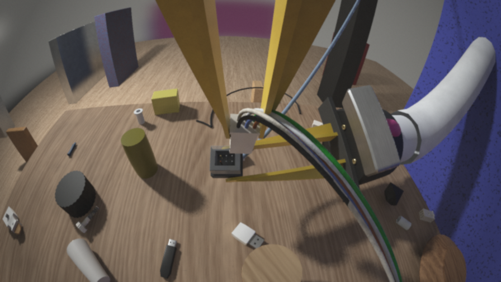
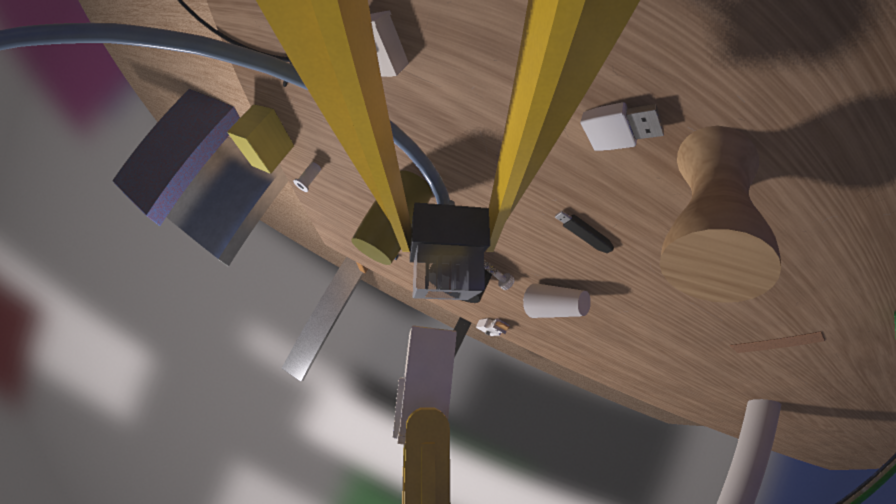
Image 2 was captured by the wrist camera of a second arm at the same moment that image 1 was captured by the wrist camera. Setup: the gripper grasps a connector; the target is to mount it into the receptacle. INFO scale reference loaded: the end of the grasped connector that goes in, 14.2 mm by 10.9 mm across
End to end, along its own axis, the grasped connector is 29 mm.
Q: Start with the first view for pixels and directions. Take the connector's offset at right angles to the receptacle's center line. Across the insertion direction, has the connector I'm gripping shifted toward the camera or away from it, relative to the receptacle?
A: It has shifted away from the camera.

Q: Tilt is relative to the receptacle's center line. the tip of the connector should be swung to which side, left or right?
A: right

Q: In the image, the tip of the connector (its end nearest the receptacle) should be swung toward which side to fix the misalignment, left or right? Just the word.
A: right

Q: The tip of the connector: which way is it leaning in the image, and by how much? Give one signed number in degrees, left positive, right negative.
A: 7°

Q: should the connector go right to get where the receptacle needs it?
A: no

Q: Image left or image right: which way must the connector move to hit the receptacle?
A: Image left

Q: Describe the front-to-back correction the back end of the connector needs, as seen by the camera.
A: Leaning toward the camera
